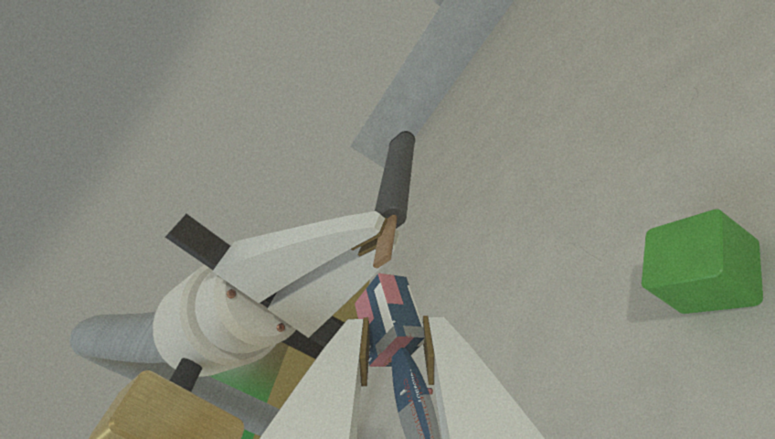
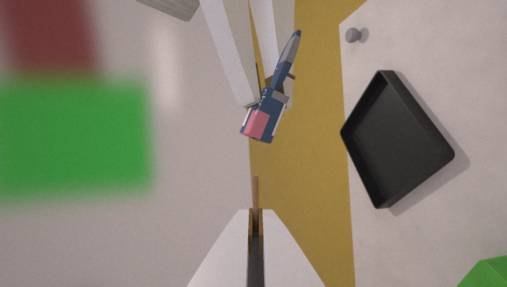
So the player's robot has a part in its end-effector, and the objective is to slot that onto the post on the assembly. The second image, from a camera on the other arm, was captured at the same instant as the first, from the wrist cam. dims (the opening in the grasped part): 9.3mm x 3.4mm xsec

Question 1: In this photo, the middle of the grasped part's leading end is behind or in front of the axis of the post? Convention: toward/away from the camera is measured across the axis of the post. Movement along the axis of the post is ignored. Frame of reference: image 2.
behind
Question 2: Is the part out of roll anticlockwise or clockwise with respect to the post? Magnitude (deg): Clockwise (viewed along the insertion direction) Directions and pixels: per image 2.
anticlockwise, 17 deg
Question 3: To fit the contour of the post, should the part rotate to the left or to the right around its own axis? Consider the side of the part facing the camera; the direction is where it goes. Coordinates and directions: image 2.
left
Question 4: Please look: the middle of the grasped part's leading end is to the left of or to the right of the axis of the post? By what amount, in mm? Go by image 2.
left, 1 mm
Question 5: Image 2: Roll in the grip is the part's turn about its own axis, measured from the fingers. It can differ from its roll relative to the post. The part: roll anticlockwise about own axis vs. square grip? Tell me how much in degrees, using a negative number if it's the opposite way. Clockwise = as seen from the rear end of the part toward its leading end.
-32
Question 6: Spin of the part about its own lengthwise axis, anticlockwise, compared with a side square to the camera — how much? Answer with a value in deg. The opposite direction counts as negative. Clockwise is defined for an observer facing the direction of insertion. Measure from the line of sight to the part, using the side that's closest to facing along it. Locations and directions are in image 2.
17
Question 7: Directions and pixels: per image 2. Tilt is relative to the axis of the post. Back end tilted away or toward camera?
away
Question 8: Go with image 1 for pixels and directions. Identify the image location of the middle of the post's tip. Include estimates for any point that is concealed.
[382, 261]
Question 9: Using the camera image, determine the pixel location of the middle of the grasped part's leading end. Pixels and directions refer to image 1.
[380, 290]
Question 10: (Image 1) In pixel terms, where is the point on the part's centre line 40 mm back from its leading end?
[416, 412]
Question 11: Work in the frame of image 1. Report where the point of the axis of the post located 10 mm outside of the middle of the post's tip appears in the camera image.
[378, 280]
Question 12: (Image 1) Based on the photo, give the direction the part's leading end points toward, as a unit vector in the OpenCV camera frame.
[-0.25, -0.70, 0.66]
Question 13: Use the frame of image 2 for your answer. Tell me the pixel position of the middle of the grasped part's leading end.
[254, 138]
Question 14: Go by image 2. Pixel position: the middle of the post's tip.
[255, 174]
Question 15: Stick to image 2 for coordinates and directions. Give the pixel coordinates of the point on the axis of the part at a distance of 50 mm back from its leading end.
[293, 41]
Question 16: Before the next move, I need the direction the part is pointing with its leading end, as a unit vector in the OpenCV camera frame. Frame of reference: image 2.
[-0.38, 0.93, -0.04]
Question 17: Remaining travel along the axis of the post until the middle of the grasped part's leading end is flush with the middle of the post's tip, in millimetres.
17 mm
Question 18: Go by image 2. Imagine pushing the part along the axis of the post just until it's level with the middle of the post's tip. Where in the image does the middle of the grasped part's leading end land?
[254, 173]
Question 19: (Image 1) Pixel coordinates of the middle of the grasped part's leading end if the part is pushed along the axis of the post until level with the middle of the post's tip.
[385, 257]
